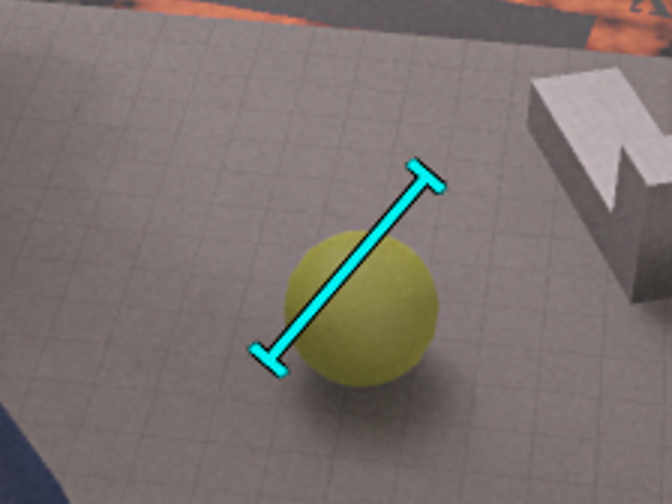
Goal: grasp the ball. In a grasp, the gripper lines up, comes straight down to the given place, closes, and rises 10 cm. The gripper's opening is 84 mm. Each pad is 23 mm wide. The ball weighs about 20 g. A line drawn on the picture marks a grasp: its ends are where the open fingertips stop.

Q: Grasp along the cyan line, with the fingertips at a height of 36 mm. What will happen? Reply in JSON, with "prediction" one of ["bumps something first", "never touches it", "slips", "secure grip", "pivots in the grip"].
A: {"prediction": "slips"}
